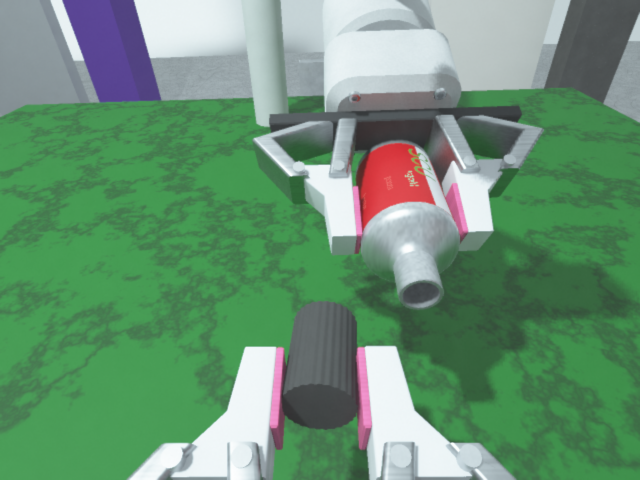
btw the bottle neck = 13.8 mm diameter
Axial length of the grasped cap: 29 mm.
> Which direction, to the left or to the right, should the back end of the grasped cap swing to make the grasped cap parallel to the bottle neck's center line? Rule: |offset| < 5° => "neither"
neither

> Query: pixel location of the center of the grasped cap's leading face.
(325, 324)

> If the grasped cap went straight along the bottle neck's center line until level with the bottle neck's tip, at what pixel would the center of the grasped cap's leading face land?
(325, 315)

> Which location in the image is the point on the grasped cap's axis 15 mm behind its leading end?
(322, 362)

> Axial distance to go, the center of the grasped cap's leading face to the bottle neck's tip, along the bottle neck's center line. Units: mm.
3.5 mm

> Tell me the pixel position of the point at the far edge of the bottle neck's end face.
(420, 310)

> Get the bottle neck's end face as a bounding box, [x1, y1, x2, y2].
[398, 279, 444, 310]

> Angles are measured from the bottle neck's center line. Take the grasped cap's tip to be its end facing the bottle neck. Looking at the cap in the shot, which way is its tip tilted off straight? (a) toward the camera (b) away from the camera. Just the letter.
b

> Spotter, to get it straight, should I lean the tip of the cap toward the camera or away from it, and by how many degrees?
Toward the camera, 5.4°

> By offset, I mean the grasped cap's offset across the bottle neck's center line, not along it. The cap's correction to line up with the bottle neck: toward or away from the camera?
Toward

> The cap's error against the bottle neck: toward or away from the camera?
Away

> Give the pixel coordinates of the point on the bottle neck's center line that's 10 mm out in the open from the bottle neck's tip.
(427, 321)

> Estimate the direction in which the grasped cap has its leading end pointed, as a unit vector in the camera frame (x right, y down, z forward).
[0.07, -0.56, 0.83]

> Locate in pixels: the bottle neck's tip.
(421, 295)
